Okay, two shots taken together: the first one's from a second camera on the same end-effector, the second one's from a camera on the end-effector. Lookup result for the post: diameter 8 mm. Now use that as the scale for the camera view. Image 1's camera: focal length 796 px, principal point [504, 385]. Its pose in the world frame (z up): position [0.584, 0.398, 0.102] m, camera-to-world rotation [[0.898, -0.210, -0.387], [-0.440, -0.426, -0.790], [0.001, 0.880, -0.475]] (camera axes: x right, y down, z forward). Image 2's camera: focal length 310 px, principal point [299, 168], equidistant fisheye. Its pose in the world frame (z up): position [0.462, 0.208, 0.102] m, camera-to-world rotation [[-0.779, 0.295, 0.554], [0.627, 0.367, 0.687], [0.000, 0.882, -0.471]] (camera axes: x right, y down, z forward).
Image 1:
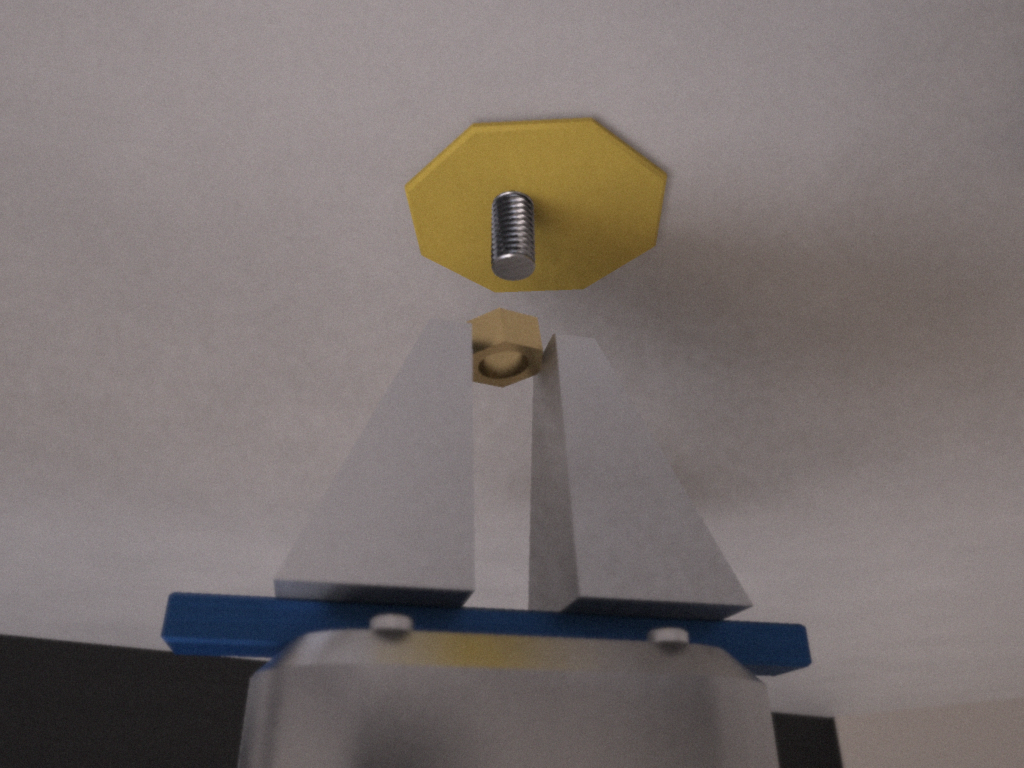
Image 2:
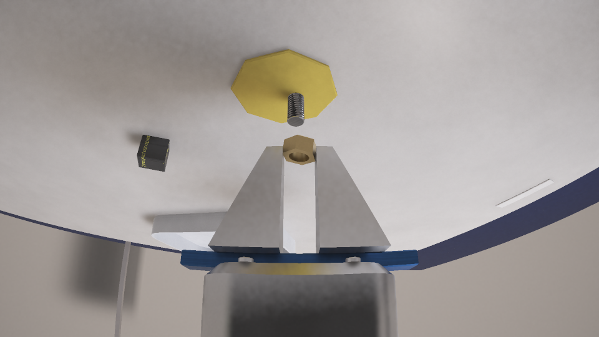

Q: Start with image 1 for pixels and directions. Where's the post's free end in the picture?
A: [513, 268]

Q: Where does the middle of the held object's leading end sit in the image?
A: [498, 331]

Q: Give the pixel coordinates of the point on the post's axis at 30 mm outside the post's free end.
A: [514, 421]

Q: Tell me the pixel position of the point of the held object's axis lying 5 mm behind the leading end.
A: [502, 356]

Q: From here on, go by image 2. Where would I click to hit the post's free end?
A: [295, 121]

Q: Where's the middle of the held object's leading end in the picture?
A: [300, 143]

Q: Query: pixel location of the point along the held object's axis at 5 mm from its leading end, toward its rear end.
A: [299, 153]

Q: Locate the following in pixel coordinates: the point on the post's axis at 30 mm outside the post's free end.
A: [295, 181]

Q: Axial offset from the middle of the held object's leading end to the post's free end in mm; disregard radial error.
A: 12.5 mm

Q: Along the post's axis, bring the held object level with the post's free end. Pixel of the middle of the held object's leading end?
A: [300, 119]

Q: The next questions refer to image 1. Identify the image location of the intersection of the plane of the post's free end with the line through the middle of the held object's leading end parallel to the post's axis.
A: [498, 272]

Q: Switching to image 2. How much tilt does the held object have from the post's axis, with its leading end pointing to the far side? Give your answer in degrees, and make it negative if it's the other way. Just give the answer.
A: -3

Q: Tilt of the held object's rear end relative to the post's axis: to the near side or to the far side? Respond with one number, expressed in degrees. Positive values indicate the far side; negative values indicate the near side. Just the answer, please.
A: 3

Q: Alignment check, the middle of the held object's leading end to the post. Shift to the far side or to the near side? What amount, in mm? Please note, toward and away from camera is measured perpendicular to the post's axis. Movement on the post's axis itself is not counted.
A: Far side, 1.6 mm

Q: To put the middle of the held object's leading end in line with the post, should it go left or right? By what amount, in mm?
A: Left, 2.2 mm

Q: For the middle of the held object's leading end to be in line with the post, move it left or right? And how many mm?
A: Left, 2.2 mm

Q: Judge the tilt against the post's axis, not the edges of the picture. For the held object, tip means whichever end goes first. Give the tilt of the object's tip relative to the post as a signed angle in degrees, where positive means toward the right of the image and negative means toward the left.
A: +6°

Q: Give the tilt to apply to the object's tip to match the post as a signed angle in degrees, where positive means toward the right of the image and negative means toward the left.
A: -6°

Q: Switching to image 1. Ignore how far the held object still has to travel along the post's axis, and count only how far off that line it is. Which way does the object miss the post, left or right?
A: left

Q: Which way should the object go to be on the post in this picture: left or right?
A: right
